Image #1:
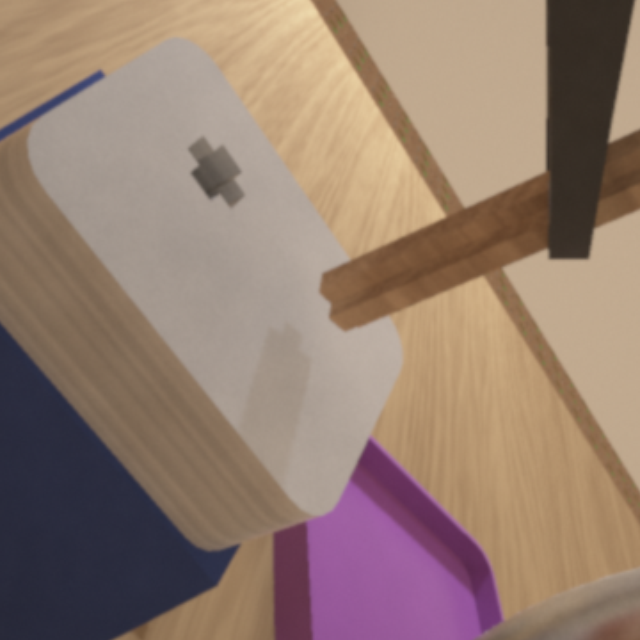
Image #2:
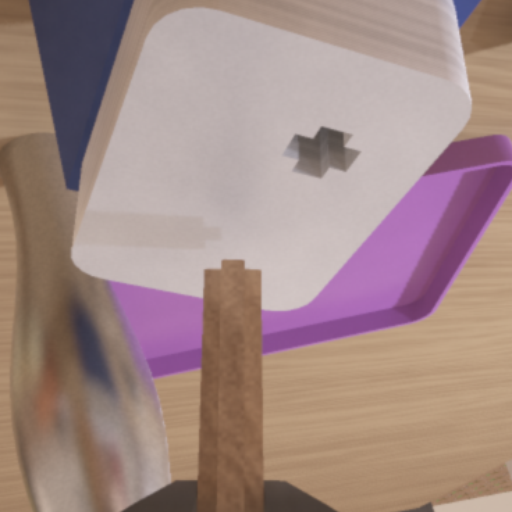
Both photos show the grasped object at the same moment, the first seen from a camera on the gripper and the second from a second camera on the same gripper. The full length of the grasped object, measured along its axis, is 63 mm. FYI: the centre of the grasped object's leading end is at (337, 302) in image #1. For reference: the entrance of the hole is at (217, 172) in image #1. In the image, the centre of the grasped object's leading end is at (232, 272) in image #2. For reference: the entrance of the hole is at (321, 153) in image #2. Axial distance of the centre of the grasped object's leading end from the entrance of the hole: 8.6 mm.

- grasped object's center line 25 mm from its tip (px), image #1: (461, 248)
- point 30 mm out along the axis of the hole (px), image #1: (359, 96)
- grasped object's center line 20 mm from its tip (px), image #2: (231, 368)
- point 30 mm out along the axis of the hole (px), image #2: (330, 307)
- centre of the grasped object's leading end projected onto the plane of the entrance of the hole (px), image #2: (233, 235)
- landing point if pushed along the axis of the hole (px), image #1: (298, 319)

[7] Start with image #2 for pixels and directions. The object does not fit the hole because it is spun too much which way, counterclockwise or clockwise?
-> counterclockwise

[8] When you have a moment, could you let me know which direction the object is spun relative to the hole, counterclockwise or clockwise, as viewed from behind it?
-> Counterclockwise

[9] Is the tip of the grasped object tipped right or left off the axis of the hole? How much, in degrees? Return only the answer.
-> 0°

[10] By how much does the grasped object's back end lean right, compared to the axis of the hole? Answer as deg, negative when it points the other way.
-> 0

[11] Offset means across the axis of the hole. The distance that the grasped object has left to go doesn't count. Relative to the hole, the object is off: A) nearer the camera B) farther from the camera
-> B

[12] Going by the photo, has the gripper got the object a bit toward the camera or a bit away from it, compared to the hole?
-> A bit away from the camera, 23.2 mm.

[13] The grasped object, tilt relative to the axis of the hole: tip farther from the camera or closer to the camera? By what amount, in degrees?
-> 0°

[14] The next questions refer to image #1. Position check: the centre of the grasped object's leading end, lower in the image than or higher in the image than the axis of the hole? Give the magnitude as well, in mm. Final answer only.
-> 28.2 mm lower

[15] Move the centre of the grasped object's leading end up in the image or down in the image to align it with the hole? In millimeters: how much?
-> 28.2 mm up

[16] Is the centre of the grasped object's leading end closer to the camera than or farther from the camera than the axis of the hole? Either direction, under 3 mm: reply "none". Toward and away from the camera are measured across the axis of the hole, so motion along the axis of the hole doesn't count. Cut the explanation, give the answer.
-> none

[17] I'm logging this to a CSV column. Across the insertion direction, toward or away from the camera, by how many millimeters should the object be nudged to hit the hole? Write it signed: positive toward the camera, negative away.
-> 1.3
